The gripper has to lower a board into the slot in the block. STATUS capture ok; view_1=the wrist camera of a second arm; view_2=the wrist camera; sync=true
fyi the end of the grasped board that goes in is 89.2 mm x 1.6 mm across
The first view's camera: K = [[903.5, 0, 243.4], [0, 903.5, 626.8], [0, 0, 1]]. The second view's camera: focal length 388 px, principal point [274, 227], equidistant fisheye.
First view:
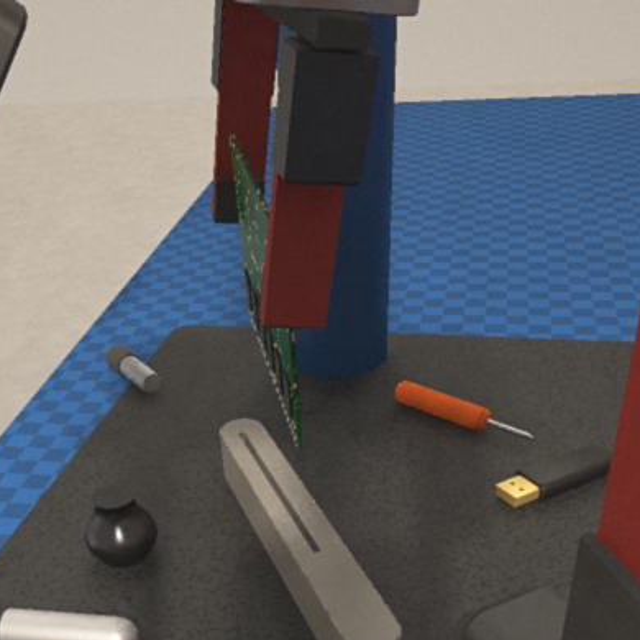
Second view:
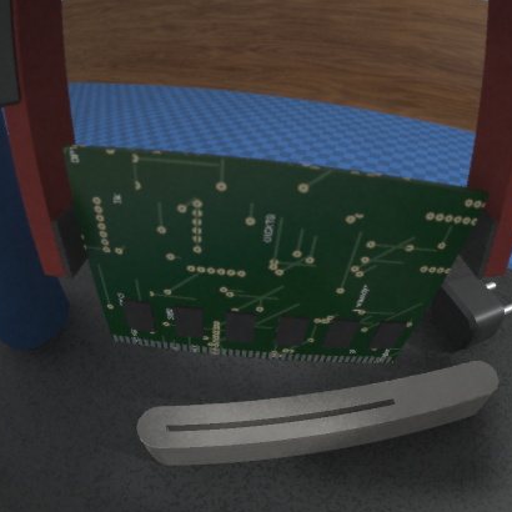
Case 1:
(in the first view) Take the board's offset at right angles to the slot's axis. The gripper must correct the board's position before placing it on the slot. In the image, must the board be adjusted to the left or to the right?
To the left
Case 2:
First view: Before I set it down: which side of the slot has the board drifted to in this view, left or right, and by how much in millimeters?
Right, 1.8 millimeters
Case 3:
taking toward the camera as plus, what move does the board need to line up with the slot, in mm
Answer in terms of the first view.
+10.1 mm
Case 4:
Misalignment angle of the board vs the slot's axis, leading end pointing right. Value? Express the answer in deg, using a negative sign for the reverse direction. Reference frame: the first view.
+1.7
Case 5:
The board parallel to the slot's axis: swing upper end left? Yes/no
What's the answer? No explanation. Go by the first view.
No
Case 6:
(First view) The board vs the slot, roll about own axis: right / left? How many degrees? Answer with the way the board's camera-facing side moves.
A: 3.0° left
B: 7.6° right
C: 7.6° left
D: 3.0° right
C
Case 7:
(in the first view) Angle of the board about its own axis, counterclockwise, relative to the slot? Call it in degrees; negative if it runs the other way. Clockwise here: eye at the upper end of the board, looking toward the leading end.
-7.6
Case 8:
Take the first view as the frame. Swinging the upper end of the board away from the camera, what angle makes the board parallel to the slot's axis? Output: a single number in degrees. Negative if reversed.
+7.2
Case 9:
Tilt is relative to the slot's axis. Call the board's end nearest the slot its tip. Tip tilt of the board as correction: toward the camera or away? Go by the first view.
As correction, the tip should be tilted 7.2° toward the camera.
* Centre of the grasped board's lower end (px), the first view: [273, 376]
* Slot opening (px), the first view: [275, 486]
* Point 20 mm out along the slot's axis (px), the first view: [272, 440]
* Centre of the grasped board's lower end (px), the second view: [254, 356]
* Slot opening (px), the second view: [283, 420]
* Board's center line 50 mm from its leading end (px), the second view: [275, 232]
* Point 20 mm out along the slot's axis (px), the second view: [284, 395]
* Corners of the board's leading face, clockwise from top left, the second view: [121, 338], [385, 359], [385, 363], [119, 342]
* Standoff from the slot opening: 39.8 mm
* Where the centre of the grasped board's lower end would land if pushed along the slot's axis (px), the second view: [258, 412]
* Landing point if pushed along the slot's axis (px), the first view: [279, 472]
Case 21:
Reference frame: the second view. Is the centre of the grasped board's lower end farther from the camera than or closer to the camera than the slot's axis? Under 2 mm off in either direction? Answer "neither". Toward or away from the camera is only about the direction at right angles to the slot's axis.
Farther
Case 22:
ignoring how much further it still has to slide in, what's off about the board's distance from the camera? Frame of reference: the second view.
it's too far
